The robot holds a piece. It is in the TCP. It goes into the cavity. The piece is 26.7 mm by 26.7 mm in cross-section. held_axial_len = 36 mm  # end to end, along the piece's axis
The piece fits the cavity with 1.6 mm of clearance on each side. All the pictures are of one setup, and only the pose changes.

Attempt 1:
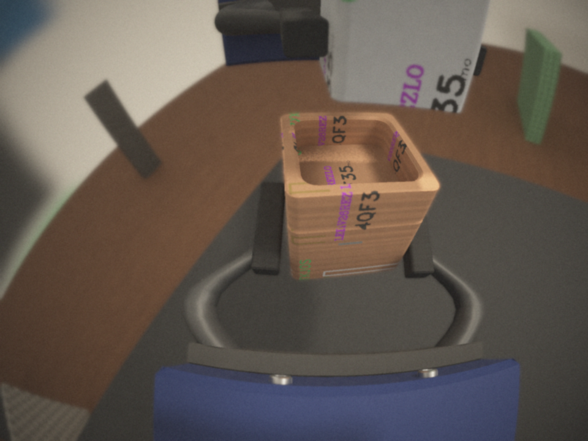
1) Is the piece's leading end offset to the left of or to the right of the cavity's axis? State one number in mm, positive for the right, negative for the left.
5.2
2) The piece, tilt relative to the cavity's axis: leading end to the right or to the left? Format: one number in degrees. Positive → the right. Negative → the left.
0
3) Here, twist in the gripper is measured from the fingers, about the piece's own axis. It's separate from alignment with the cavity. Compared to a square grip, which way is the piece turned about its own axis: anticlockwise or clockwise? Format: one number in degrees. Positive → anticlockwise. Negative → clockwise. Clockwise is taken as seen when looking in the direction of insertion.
-4
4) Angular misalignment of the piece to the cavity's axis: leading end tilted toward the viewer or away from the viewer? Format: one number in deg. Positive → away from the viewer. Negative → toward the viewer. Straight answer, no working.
0

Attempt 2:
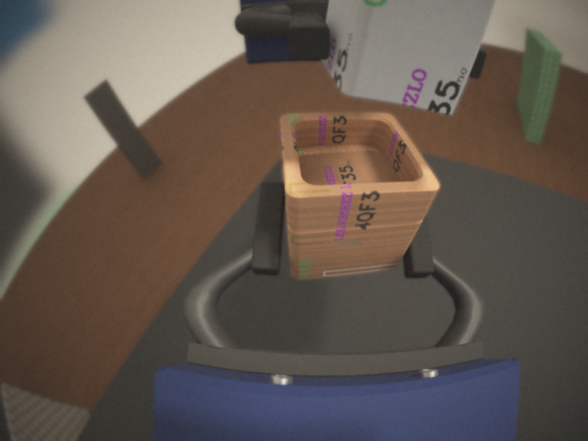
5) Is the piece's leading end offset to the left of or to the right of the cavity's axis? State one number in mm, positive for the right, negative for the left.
5.0
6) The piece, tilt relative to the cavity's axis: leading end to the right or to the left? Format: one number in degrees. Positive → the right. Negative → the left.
-7
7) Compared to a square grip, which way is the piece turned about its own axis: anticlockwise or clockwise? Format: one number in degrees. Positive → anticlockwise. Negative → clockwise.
7
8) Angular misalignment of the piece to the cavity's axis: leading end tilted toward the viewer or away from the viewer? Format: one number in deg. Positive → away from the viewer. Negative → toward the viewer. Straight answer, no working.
-2

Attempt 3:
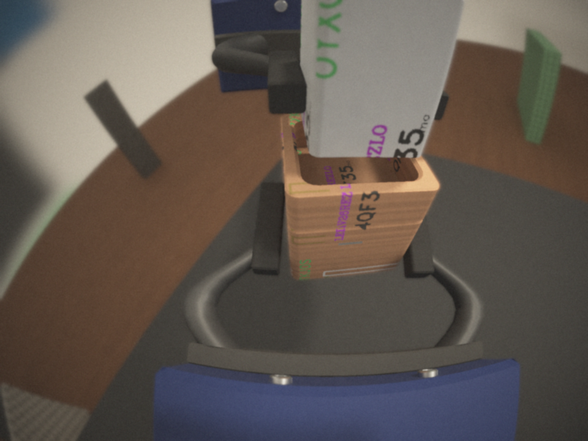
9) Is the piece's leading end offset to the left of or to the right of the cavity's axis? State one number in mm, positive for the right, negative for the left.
0.2
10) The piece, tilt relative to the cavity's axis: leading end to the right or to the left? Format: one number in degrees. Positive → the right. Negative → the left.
-1
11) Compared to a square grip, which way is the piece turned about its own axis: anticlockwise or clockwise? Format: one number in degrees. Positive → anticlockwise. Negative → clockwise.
0
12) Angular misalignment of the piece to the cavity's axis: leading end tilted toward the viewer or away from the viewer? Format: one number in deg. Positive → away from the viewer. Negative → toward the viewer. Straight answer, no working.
-1

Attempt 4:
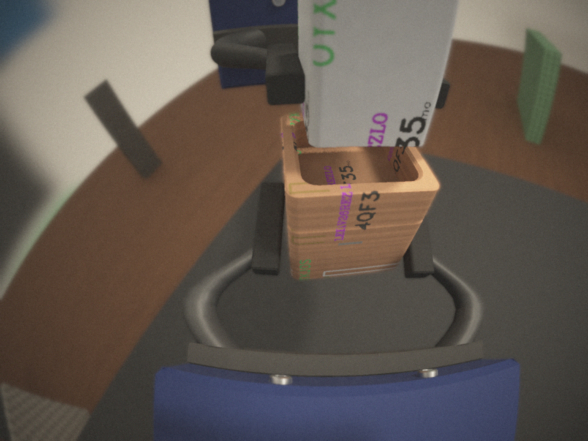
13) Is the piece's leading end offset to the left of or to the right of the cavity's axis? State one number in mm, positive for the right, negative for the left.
0.0
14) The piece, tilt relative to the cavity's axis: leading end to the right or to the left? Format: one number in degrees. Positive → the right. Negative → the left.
0
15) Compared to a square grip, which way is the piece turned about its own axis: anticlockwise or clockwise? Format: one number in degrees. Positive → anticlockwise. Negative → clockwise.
0
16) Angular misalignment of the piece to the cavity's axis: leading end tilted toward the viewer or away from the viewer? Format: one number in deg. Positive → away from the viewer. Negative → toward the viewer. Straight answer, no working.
0

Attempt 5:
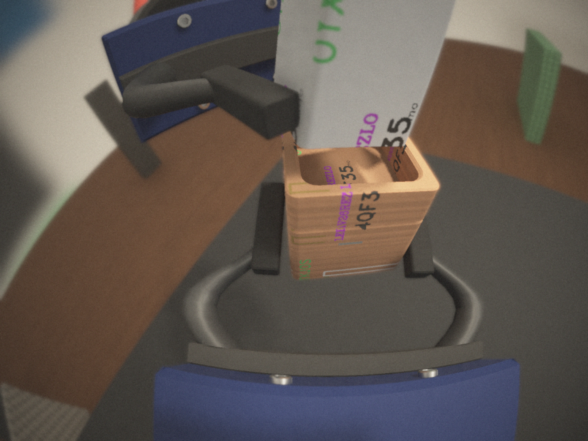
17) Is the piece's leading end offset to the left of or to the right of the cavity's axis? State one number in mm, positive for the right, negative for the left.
-5.0
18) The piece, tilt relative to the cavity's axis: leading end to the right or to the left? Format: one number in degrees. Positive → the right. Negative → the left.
-7
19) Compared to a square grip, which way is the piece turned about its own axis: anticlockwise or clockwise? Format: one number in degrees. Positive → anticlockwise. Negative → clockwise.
-23
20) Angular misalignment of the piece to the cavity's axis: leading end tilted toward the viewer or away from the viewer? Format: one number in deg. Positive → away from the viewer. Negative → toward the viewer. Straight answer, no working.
-2

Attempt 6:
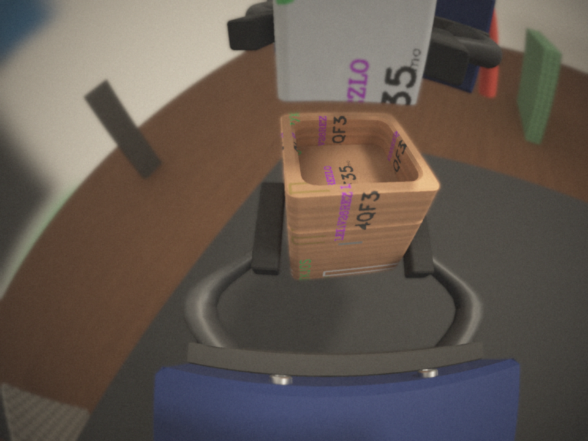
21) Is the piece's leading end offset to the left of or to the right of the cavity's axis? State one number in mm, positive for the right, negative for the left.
-4.8
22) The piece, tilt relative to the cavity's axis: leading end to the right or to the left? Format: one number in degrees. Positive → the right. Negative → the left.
0
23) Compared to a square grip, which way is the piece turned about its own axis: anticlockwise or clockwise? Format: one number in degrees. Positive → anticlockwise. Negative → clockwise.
25
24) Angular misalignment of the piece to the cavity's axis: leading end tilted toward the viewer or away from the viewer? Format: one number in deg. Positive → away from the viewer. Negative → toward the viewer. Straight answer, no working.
0

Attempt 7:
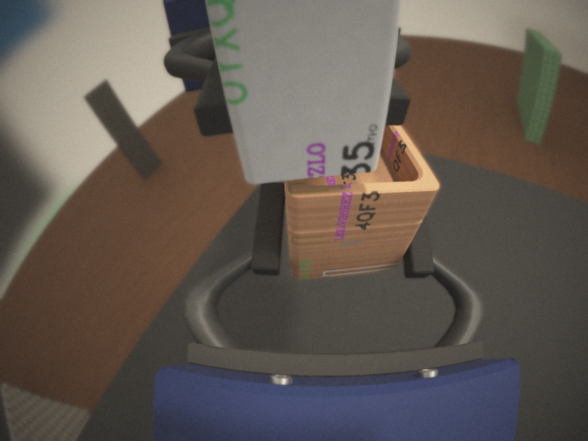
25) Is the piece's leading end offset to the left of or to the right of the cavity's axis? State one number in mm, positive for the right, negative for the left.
-11.7
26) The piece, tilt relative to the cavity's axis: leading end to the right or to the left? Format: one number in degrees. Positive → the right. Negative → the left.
2
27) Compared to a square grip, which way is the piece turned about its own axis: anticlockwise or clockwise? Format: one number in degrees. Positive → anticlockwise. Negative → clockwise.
0
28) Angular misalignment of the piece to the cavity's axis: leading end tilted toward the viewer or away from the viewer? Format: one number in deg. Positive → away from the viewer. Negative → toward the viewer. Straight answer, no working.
2

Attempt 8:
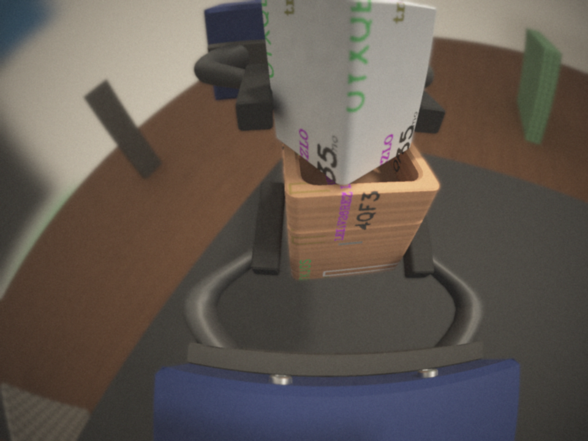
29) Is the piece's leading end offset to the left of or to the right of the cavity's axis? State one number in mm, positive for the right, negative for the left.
-2.5
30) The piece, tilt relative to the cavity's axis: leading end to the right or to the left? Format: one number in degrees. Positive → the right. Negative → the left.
2
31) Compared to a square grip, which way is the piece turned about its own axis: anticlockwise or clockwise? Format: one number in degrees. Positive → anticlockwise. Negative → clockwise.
32
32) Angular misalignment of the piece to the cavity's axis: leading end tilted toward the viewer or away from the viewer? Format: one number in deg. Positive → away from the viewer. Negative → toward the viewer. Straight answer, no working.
1
